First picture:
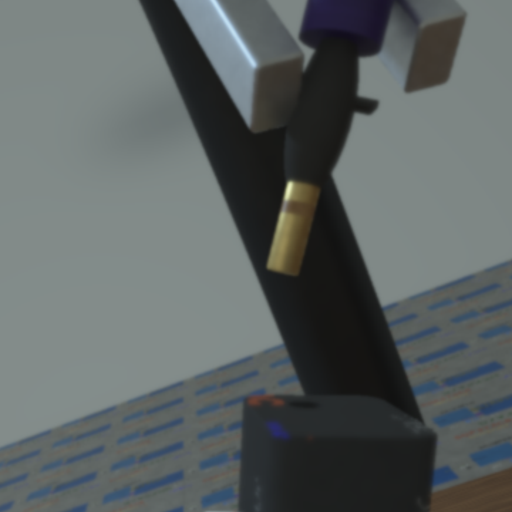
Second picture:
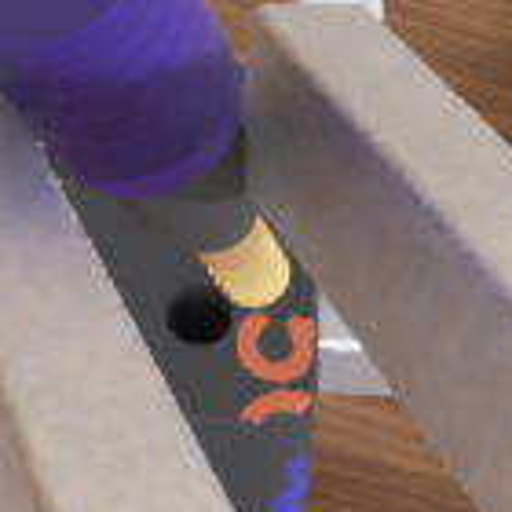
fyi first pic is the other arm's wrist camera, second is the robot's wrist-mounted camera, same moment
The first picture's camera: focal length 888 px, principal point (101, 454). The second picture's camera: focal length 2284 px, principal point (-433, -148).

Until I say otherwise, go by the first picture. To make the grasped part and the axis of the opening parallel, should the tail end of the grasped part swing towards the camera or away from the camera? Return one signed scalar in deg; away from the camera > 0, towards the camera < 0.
-6

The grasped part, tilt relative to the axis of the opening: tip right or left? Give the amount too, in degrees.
11° left

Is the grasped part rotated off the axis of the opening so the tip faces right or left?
Left

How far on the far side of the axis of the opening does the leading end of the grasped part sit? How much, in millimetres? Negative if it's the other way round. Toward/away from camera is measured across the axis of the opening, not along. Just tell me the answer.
3.1

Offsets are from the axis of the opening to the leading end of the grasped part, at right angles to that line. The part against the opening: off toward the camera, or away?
away

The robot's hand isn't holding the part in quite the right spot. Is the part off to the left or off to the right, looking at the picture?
It's off to the left.
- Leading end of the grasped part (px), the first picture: (282, 272)
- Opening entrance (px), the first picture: (305, 404)
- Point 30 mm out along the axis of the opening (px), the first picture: (318, 193)
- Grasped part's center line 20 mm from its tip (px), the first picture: (317, 132)
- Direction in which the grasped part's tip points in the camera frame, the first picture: [-0.21, 0.96, 0.18]
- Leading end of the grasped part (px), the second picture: (253, 273)
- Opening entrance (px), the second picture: (198, 314)
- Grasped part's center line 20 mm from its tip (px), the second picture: (186, 172)
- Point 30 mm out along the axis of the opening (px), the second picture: (194, 151)
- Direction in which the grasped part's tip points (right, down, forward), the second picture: [0.44, 0.45, 0.78]
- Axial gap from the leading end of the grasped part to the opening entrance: 19.0 mm
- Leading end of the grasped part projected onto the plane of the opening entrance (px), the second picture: (250, 367)
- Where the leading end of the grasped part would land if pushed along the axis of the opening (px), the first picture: (275, 399)
